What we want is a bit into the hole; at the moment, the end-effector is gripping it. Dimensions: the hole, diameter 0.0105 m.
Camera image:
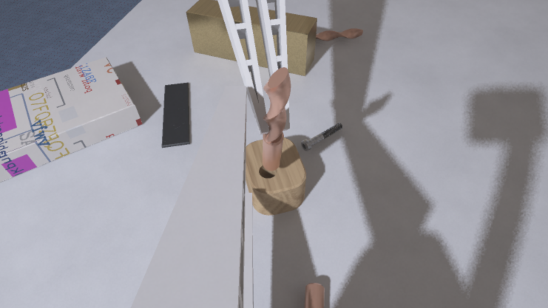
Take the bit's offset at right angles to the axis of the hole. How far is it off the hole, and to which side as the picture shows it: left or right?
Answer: 2.0 mm to the right

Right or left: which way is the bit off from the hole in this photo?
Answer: It's off to the right.

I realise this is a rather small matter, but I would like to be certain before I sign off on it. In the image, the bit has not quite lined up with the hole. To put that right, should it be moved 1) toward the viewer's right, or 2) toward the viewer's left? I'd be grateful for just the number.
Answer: 2

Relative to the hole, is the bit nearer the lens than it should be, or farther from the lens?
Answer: Nearer

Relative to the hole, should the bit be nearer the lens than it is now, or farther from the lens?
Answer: Farther

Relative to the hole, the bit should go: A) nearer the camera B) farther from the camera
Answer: B

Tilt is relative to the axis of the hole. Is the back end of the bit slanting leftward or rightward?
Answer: It slants rightward.

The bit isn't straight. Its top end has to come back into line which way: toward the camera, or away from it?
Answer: away

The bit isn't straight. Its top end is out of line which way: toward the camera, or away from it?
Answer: toward
